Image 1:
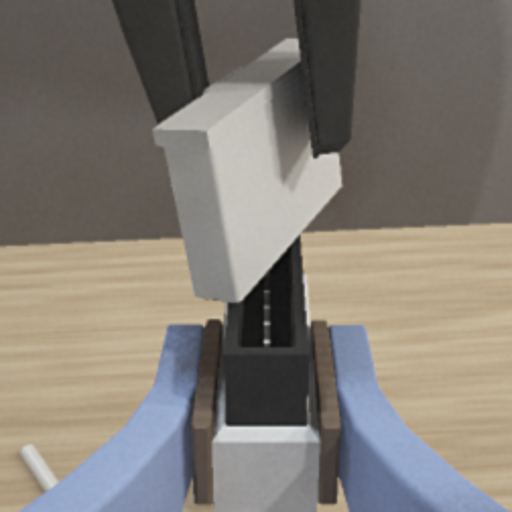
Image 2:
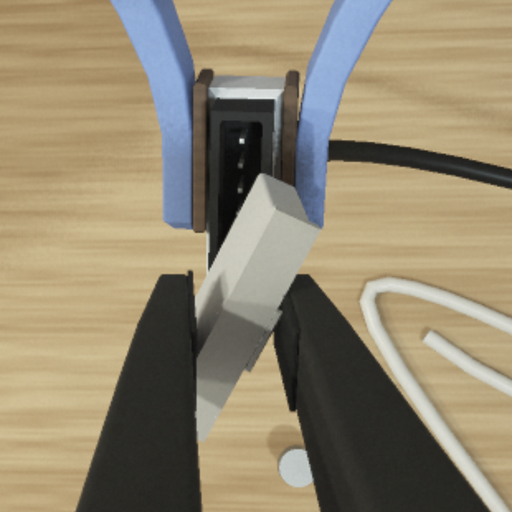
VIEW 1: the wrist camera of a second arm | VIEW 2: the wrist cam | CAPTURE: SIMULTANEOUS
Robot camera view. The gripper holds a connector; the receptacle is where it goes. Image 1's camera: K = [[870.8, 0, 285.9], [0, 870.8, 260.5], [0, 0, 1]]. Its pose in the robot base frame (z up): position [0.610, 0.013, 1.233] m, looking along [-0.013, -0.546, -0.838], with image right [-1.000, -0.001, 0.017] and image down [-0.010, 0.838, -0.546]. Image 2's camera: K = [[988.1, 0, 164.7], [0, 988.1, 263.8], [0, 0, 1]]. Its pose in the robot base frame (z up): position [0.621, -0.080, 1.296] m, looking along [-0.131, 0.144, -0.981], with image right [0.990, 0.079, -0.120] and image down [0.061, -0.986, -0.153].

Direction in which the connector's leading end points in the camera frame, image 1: [0.13, 0.88, 0.46]
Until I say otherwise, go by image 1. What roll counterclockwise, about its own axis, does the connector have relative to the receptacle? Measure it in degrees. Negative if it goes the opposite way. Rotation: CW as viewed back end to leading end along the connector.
-25
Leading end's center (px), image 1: (276, 236)
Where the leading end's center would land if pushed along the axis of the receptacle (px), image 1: (275, 249)
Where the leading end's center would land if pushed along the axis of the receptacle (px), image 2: (229, 269)
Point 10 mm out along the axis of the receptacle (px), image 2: (233, 249)
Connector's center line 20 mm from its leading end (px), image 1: (255, 101)
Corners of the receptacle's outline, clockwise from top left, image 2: (219, 120), (262, 121), (255, 329), (215, 326)
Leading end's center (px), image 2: (228, 274)
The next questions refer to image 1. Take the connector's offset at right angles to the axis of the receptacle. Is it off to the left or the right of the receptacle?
right
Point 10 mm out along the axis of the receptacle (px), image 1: (267, 206)
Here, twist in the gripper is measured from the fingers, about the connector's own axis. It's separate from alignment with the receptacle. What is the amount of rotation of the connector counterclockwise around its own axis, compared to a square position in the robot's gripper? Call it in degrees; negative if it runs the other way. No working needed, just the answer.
-25
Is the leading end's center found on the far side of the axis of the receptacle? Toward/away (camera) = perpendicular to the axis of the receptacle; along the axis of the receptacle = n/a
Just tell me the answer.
Yes
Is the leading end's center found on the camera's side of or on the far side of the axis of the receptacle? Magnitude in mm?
Far side, 7.5 mm
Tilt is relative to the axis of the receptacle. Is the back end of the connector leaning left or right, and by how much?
Left, 8°
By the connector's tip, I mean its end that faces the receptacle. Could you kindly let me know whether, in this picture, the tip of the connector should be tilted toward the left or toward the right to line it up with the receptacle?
The tip should be tilted toward the left.
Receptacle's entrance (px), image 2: (238, 228)
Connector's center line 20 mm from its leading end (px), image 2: (236, 322)
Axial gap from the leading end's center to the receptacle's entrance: 2.1 mm
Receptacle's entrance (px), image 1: (267, 274)
